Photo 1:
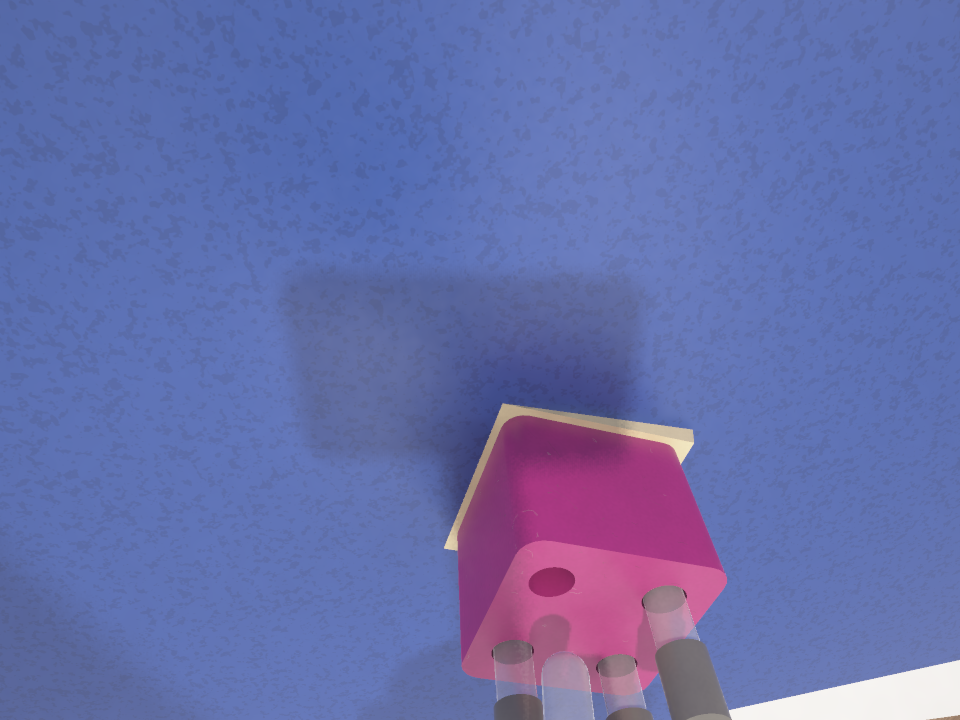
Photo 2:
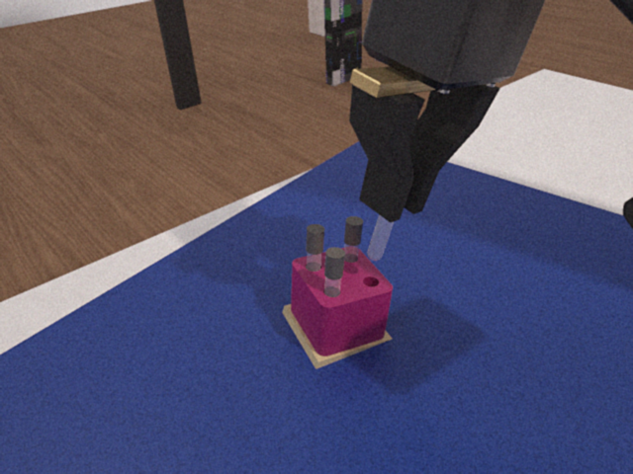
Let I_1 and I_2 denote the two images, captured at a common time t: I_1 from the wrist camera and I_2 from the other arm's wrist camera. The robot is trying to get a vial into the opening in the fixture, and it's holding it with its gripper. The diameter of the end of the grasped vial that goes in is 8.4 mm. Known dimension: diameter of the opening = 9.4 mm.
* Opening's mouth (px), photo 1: [551, 582]
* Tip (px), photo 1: [563, 657]
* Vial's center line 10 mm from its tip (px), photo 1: [567, 707]
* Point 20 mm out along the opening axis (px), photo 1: [567, 677]
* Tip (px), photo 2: [373, 258]
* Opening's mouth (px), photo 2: [370, 281]
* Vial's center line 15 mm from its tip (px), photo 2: [380, 237]
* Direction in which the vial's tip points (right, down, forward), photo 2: [-0.19, 0.80, 0.57]
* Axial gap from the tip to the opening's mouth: 15.8 mm
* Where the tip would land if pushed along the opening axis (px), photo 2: [370, 281]
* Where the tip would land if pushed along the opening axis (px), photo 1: [551, 584]

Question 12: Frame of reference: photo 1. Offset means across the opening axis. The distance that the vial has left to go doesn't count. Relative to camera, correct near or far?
Near

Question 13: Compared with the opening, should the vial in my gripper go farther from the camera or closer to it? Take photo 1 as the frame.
It should go closer to the camera.

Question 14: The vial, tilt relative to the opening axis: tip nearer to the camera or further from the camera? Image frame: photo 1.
Further

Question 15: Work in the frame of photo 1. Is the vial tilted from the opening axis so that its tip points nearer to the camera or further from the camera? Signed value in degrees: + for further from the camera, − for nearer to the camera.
8

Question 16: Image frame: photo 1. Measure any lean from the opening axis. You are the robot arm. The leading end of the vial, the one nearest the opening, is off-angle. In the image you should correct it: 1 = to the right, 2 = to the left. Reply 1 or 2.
2

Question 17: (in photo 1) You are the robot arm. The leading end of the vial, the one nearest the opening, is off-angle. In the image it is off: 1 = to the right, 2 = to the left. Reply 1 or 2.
1
